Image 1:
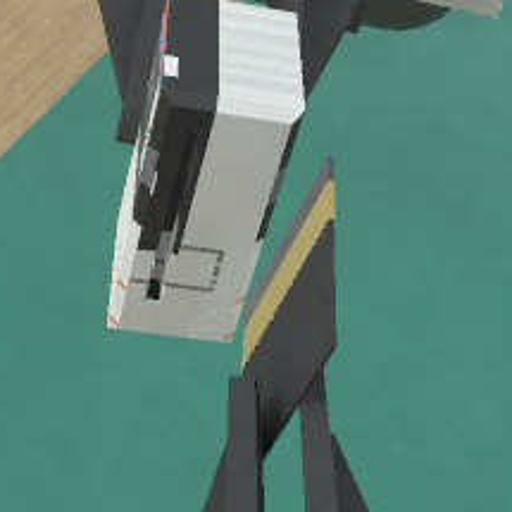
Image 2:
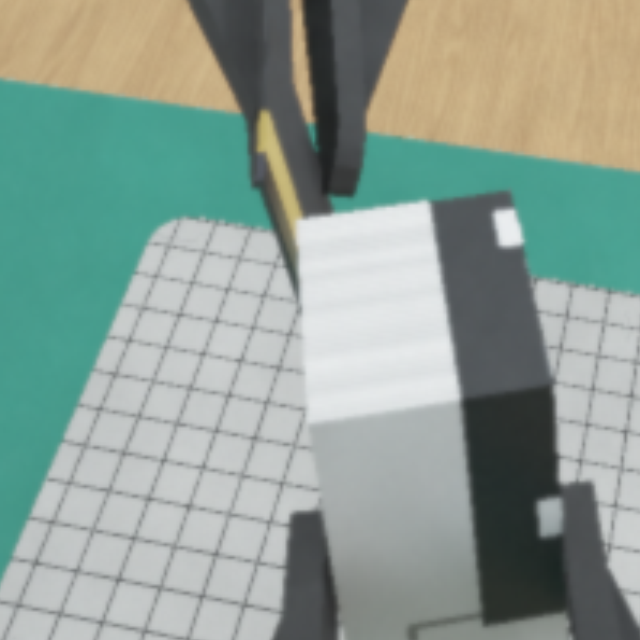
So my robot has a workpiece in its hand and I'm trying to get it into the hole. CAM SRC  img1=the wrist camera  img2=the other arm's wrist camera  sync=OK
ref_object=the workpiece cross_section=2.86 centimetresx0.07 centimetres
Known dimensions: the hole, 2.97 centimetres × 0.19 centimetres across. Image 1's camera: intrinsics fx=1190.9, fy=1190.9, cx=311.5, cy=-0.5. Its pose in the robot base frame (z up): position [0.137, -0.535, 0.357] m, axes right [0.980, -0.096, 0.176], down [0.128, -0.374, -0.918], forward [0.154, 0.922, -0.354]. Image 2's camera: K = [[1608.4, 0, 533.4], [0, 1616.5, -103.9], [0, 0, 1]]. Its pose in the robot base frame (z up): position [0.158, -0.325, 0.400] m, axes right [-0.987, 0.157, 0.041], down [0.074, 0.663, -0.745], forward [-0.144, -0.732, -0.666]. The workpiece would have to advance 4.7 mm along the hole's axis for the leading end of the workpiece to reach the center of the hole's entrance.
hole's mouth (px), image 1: (172, 221)
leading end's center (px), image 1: (287, 235)
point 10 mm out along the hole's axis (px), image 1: (169, 279)
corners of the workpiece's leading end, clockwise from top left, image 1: (326, 159), (331, 160), (251, 304), (246, 303)
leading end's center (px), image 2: (302, 305)
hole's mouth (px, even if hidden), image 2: (464, 359)
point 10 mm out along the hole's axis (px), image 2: (451, 280)
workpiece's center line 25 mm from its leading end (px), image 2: (305, 138)
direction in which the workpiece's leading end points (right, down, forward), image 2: [0.11, 0.46, -0.88]
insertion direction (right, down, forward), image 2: [0.16, 0.50, -0.85]
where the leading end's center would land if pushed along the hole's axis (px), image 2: (304, 344)
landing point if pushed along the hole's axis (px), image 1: (285, 209)
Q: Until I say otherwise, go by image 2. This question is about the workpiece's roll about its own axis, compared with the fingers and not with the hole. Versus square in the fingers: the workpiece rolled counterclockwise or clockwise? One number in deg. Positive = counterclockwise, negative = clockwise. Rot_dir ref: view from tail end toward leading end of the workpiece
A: -25
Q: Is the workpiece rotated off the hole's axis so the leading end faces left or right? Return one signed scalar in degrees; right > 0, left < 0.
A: -3
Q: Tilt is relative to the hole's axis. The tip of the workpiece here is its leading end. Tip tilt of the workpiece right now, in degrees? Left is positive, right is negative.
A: +3°
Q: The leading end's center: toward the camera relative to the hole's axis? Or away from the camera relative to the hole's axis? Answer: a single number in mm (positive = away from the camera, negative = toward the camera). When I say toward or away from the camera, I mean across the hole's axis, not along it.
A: -4.7
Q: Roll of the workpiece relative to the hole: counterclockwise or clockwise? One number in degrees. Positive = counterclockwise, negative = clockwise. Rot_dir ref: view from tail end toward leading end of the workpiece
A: -7
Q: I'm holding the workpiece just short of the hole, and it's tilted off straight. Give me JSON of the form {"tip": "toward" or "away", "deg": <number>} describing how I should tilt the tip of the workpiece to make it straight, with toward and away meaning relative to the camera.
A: {"tip": "away", "deg": 3}
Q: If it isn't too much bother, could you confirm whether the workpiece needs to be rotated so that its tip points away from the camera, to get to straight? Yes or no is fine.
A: Yes
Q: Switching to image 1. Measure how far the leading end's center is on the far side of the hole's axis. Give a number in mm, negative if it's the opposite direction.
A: -1.9
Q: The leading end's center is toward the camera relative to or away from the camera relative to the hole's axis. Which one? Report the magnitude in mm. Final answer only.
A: toward, 1.9 mm
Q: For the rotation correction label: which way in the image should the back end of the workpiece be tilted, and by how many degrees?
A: Right, 3°
